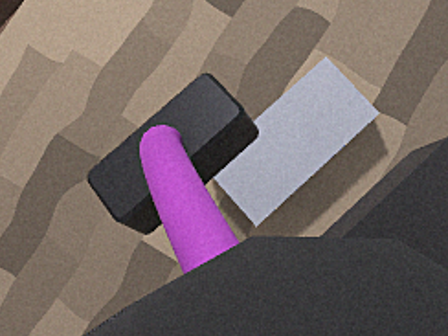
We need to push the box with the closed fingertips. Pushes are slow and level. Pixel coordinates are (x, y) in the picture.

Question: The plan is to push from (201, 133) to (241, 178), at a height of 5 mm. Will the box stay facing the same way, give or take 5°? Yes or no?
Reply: No
